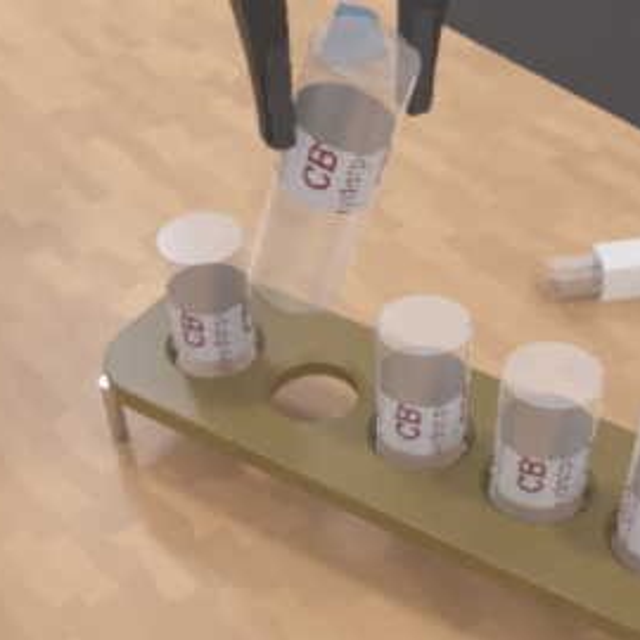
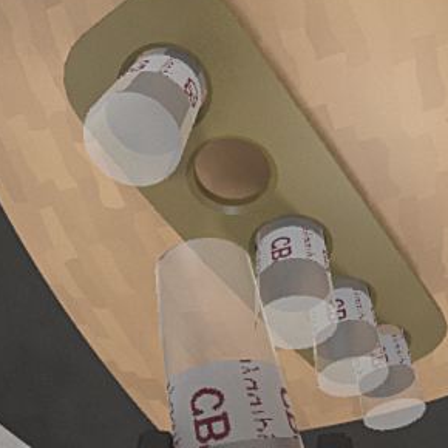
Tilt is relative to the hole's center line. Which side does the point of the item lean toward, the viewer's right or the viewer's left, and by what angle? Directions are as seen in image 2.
The viewer's left, 15°

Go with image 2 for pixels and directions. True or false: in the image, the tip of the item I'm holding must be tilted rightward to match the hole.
True

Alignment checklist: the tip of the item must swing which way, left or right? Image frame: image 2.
right

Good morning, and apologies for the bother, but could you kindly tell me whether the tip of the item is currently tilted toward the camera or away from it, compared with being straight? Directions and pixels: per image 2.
Toward

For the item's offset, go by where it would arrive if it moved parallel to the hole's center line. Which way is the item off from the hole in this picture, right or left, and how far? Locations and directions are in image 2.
Left, 3.9 mm

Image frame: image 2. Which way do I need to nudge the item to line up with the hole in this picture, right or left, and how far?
Right, 3.9 mm

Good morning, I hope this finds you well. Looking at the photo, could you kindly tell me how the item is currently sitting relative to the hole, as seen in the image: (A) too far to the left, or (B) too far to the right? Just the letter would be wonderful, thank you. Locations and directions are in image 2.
A

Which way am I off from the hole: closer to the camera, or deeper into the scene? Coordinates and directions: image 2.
Deeper into the scene.
